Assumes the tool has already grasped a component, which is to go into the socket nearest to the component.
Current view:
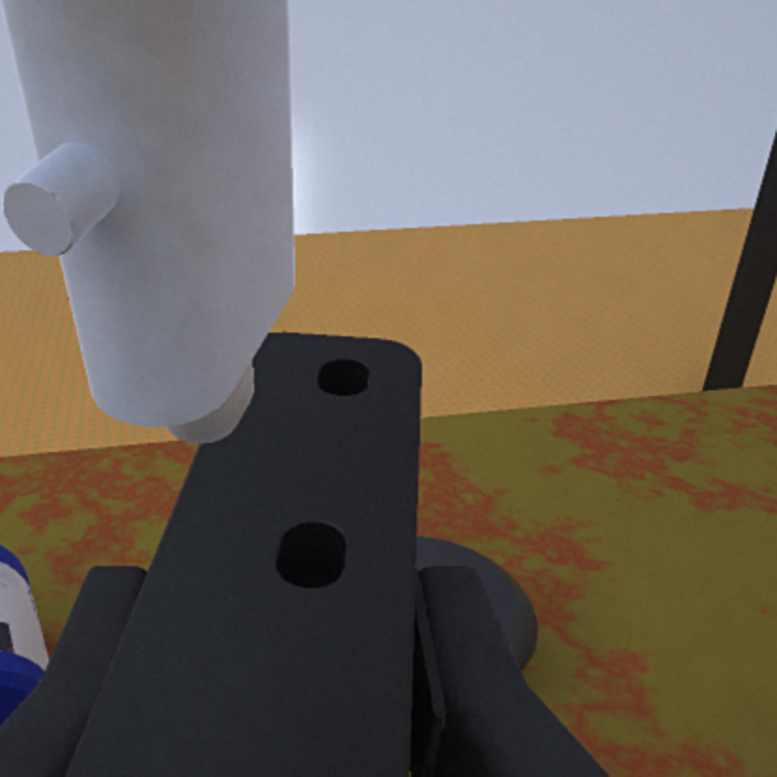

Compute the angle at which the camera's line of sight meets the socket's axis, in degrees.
46 deg
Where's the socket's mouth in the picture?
[311, 551]
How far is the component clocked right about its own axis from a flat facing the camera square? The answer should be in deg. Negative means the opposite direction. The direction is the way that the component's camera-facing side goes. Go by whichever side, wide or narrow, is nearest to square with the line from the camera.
-27
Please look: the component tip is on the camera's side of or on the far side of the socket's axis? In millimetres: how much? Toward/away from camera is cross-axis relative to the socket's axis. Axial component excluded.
Camera's side, 8.7 mm
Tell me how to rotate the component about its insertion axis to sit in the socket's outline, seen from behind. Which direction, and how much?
Counterclockwise, 10 degrees
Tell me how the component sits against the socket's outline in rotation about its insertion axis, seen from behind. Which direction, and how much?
Clockwise, 10 degrees
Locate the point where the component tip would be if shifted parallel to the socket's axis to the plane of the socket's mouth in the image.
[225, 616]
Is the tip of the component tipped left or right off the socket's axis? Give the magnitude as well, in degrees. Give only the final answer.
Right, 1 deg
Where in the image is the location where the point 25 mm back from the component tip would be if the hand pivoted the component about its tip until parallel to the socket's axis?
[182, 46]
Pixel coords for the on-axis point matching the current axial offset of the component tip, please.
[317, 349]
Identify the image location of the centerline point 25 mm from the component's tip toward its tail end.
[170, 60]
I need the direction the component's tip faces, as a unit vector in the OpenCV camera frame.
[0.03, 0.70, 0.71]
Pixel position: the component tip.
[209, 407]
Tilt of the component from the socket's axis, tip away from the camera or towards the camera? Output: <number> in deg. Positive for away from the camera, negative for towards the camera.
+6
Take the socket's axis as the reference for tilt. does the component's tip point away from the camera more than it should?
yes
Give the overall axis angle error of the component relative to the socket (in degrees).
7 deg
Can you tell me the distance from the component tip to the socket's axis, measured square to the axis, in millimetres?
12.5 mm
